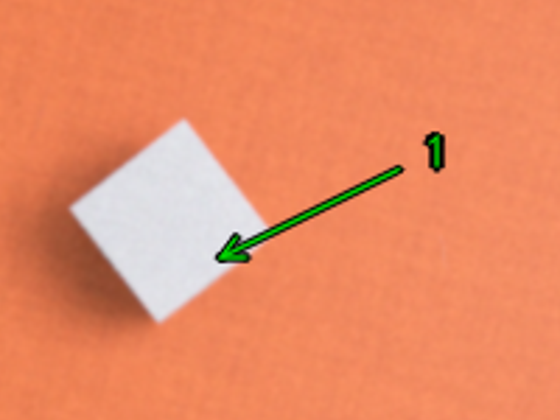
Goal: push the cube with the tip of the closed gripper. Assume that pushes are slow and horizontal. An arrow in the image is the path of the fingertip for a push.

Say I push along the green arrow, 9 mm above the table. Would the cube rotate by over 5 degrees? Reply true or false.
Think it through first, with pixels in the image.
The push goes from (399, 169) to (221, 257).
In the image, it goes mostly left.
The center of mass is at (170, 228).
The push's line passes below the center of mass.
Pushing left, below the center of mass, turns it clockwise.
Answer: true
